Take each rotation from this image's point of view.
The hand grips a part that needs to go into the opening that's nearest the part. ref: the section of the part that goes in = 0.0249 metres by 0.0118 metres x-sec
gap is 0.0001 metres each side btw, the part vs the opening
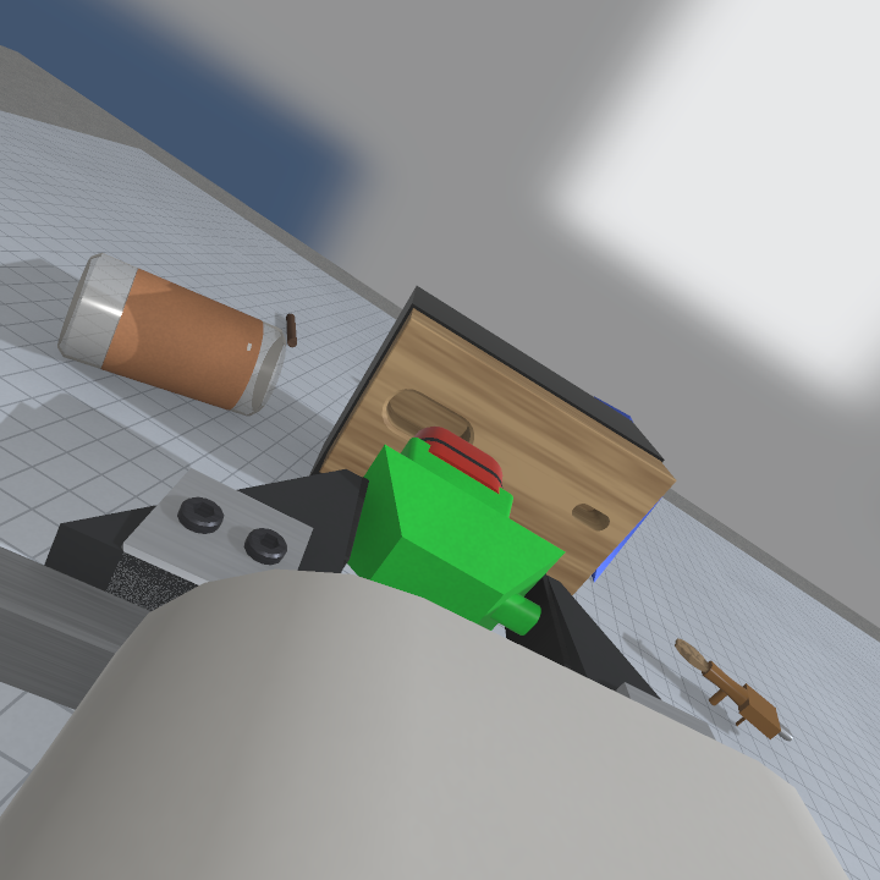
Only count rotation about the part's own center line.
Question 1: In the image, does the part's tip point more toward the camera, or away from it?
Away
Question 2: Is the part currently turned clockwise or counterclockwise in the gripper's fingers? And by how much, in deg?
0.2° counterclockwise
